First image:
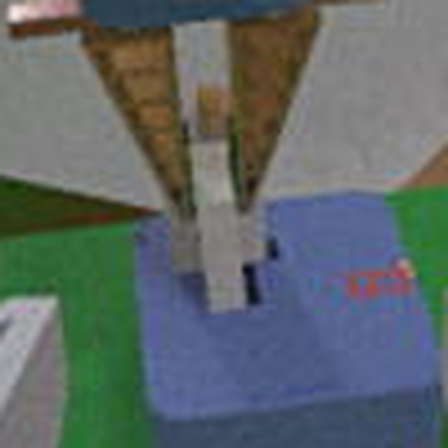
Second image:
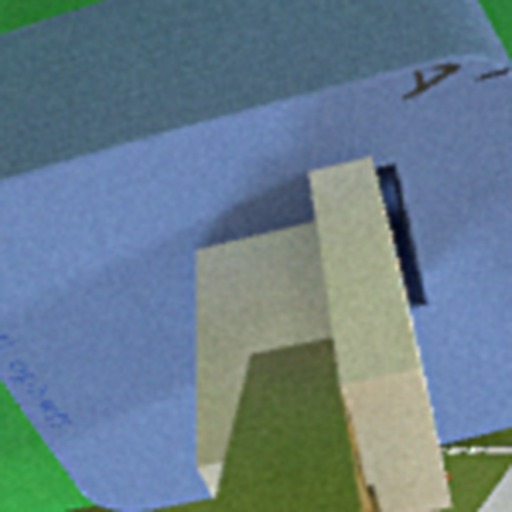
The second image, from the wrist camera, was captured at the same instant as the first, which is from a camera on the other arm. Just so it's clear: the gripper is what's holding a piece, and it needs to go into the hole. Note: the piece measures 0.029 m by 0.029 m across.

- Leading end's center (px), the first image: (223, 278)
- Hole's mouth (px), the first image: (234, 273)
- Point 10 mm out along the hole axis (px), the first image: (232, 248)
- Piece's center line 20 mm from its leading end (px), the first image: (217, 228)
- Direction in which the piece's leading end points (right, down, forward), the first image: [0.06, 0.73, 0.69]
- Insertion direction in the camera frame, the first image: [0.03, 0.75, 0.67]
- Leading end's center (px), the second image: (297, 253)
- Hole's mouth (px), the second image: (316, 264)
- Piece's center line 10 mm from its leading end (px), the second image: (302, 298)
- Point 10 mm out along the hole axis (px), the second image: (324, 309)
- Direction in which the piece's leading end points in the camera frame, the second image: [-0.04, -0.65, 0.76]
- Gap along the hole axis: 1 mm
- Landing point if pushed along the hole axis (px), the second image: (296, 251)
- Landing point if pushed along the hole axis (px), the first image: (223, 279)
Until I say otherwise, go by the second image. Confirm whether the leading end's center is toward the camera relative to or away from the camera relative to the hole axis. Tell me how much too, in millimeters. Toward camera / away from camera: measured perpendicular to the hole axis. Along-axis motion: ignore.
4 mm toward
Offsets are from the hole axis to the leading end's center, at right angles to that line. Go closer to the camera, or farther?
Farther.
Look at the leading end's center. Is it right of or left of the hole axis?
Left
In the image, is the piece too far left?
Yes
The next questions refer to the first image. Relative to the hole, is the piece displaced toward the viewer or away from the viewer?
Toward the viewer
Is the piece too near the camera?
Yes
